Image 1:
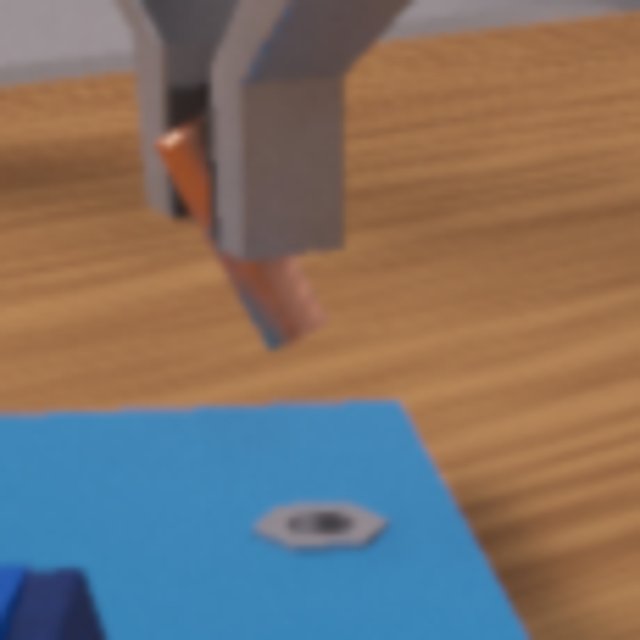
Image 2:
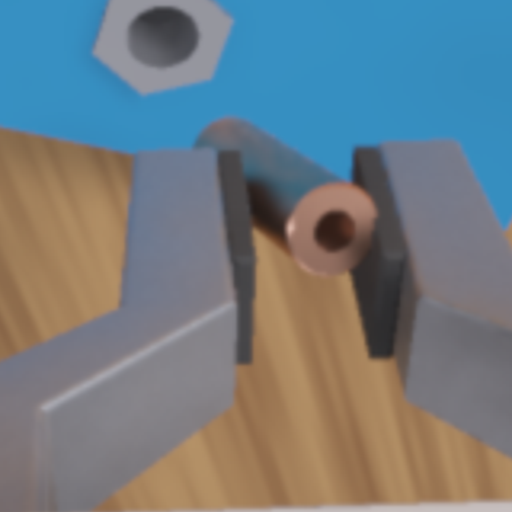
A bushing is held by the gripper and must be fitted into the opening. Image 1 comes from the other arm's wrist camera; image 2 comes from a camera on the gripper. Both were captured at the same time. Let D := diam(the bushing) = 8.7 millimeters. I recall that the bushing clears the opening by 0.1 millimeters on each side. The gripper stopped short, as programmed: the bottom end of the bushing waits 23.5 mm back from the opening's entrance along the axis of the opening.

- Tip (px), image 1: (298, 334)
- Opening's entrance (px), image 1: (320, 523)
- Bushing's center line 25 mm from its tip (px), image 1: (199, 154)
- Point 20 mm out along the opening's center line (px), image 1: (317, 373)
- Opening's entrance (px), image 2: (162, 37)
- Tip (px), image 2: (228, 156)
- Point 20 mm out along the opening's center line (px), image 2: (171, 137)
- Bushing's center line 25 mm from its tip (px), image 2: (318, 219)
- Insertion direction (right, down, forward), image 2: [-0.01, -0.62, 0.78]
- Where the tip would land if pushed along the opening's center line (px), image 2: (212, 37)
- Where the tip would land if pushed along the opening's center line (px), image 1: (302, 508)
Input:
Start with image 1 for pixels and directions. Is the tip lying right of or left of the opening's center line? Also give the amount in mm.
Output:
Left, 2.3 mm
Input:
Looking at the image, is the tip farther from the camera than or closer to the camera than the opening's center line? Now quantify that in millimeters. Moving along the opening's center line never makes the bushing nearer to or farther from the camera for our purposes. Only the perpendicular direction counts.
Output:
Farther, 5.6 mm
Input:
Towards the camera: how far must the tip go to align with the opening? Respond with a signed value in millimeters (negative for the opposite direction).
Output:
5.6
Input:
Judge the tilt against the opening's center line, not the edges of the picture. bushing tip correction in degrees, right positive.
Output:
-26.8
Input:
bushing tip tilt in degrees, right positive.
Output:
26.8
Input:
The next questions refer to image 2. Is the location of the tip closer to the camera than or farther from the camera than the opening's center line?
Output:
Farther
